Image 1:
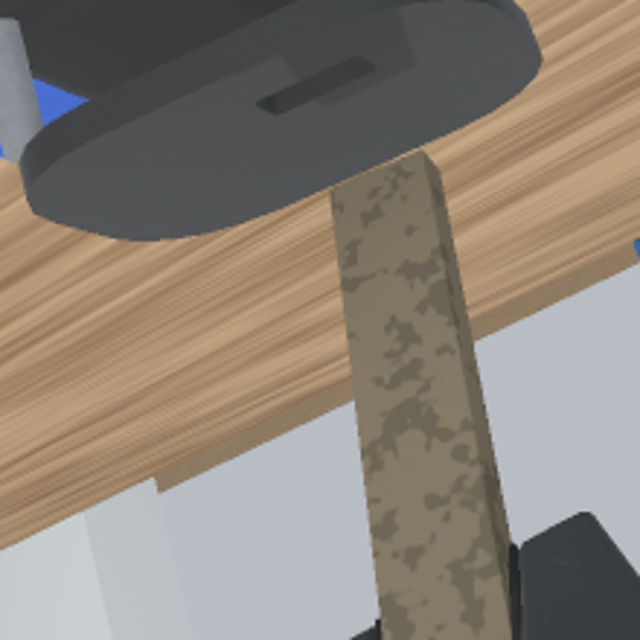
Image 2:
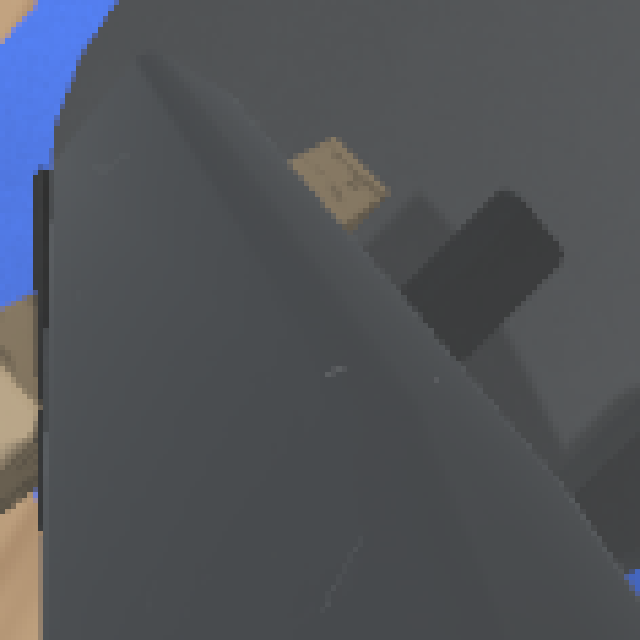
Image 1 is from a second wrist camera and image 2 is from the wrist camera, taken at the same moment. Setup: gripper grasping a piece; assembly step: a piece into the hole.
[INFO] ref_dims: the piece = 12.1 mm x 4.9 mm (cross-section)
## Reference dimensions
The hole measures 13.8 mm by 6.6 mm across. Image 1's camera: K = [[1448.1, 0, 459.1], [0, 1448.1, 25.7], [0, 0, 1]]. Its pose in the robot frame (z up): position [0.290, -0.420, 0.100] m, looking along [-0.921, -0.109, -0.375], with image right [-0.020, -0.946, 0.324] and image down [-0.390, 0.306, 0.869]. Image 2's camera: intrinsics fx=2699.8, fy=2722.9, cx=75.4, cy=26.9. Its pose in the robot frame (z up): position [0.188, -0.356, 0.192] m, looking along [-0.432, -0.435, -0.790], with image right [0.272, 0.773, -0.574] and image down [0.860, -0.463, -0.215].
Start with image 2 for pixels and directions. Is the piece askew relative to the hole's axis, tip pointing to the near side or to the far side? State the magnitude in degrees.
21.4° to the far side
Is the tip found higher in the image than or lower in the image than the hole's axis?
Higher
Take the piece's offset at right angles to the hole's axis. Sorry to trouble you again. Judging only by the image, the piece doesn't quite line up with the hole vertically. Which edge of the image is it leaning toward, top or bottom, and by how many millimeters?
Top, 1 mm
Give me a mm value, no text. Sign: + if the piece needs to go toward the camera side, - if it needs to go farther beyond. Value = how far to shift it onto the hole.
6
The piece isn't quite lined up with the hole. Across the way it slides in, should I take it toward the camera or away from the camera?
toward
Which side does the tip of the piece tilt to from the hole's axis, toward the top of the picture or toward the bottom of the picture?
Up
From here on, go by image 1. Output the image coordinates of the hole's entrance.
[316, 86]
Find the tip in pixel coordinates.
[384, 179]
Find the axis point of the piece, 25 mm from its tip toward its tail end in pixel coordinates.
[413, 364]
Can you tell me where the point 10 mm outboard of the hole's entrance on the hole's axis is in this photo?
[341, 164]
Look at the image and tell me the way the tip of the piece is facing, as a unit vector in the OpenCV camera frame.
[-0.16, -0.68, 0.71]
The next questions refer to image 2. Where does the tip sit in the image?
[296, 232]
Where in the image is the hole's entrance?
[463, 293]
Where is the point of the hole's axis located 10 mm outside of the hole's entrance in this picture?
[388, 270]
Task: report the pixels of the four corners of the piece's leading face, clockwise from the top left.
[334, 135], [391, 192], [258, 327], [203, 270]
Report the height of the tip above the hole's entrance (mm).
12
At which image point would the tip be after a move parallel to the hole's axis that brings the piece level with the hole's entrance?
[389, 260]
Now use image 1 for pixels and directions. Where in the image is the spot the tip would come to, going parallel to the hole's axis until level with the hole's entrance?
[353, 87]
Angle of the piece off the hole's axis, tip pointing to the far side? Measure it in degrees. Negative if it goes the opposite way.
+23.2
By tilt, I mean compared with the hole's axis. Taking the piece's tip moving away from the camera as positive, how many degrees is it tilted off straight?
23.2°
